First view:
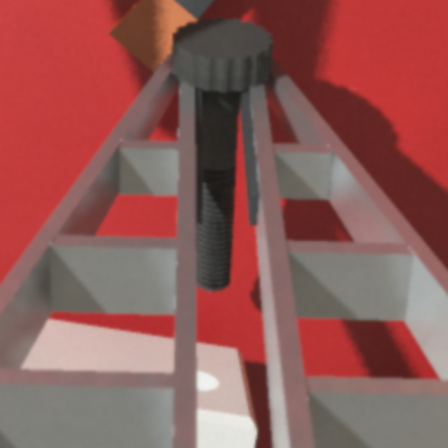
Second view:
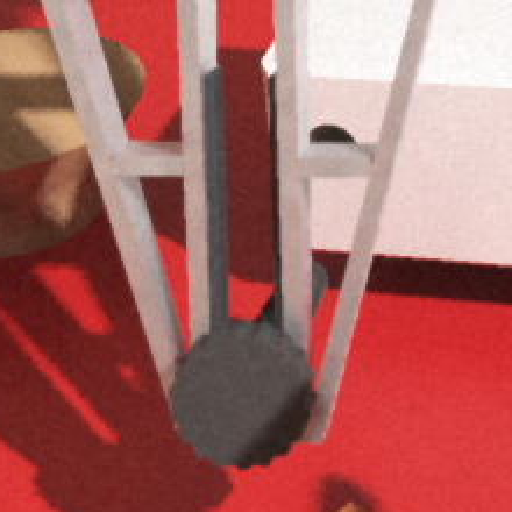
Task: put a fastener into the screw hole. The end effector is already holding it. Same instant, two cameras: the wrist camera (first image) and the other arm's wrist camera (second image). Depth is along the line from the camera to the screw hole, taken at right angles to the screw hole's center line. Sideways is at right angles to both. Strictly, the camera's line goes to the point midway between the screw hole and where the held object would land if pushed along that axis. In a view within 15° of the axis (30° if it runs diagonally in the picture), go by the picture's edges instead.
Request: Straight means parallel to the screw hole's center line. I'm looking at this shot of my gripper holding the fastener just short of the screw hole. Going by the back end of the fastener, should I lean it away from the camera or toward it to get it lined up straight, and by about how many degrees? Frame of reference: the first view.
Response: Away from the camera, 19.6°

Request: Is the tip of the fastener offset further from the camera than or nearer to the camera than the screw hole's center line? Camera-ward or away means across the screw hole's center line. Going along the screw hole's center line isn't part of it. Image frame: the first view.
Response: further

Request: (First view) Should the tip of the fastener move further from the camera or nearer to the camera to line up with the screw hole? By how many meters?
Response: nearer, 0.0126 m

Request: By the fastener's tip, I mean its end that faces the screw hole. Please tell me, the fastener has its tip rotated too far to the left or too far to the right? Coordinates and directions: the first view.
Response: Too far to the right.
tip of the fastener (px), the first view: (212, 281)
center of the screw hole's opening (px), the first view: (194, 379)
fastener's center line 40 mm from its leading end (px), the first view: (221, 51)
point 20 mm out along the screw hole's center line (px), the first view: (217, 250)
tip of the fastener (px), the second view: (305, 280)
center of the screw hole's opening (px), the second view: (331, 148)
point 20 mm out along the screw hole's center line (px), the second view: (285, 236)
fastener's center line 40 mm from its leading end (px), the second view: (242, 395)
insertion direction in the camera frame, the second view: [0.22, -0.45, 0.86]
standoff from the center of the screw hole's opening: 0.0115 m
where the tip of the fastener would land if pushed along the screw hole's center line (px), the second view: (330, 230)
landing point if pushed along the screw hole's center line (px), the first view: (199, 350)
